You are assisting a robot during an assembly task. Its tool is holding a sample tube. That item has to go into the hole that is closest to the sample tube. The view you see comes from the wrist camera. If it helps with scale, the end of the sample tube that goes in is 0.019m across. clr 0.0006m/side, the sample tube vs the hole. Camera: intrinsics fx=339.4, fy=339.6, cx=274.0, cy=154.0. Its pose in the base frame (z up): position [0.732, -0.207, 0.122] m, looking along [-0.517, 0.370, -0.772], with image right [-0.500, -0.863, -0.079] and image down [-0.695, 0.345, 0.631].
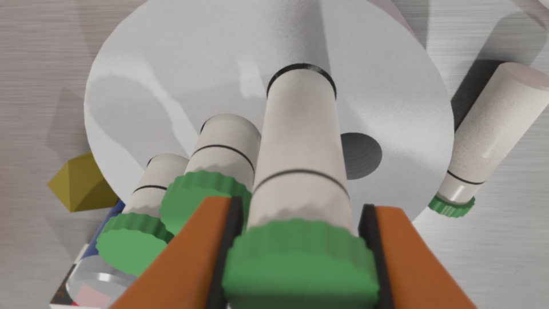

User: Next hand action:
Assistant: Move the sample tube 0.6 mm toward the camera. Then guide it straight in.
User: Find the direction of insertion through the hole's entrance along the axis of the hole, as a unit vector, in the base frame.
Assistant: [0.00, 0.00, -1.00]
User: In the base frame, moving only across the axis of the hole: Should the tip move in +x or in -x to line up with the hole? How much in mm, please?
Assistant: +x, 0.5 mm
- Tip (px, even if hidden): [301, 98]
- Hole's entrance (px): [301, 96]
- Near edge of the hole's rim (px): [302, 63]
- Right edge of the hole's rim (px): [336, 96]
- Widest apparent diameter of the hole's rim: 70 px
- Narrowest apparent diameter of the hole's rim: 62 px
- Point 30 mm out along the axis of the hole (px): [298, 163]
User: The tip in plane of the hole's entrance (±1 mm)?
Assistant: Yes
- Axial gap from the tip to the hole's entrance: 0.3 mm
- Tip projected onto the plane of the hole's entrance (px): [301, 97]
